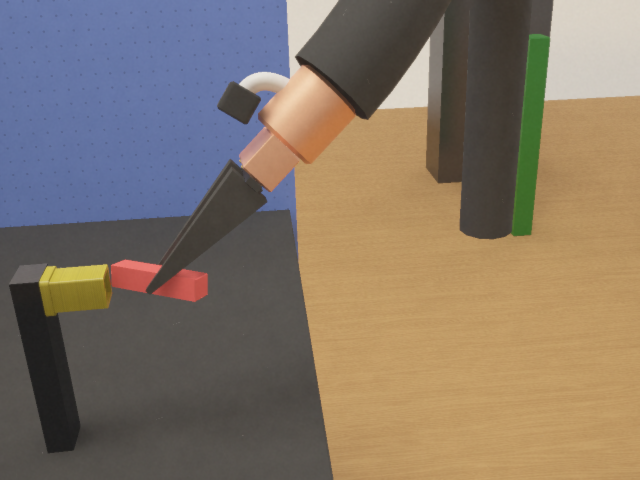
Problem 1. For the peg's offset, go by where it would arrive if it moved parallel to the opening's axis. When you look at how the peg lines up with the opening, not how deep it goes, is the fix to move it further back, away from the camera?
No
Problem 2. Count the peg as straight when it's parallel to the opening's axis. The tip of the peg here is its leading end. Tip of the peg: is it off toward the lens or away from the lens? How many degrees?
Away from the lens, 28°
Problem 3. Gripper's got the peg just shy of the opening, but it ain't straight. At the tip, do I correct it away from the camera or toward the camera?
Toward
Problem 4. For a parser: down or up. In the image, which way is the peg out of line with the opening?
up
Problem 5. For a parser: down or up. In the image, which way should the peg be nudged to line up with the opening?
down
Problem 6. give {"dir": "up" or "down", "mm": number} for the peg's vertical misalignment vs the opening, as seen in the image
{"dir": "up", "mm": 9.8}
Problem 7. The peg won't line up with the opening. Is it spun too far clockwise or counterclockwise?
It's spun 10° too far clockwise.
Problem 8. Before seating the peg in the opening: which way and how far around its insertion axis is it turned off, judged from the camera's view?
clockwise 10°
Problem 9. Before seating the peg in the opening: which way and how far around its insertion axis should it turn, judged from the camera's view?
counterclockwise 10°
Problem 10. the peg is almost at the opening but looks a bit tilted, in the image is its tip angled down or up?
its tip is angled up.
